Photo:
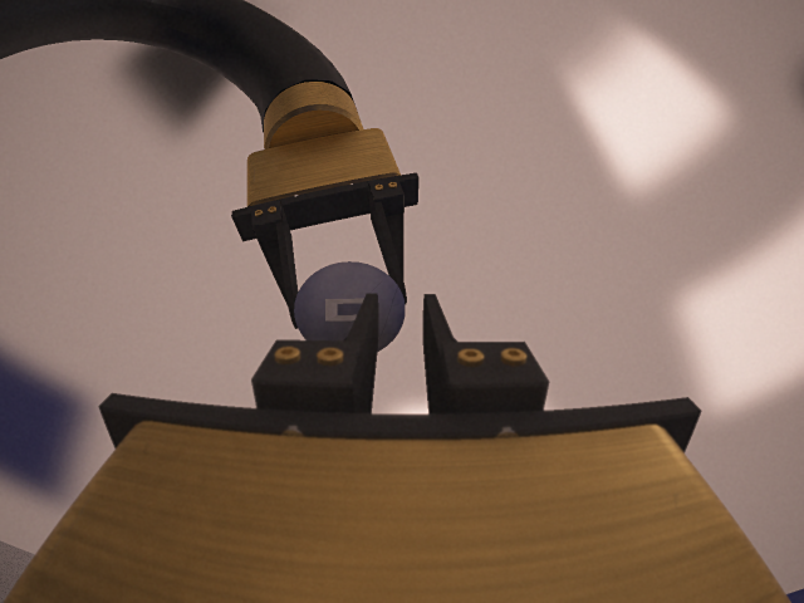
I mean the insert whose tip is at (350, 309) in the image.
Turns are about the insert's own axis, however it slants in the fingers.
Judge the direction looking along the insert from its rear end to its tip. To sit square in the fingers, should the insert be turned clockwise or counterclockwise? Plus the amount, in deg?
11° clockwise
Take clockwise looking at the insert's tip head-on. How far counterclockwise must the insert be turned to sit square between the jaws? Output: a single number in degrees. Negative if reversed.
11
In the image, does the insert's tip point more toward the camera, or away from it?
toward
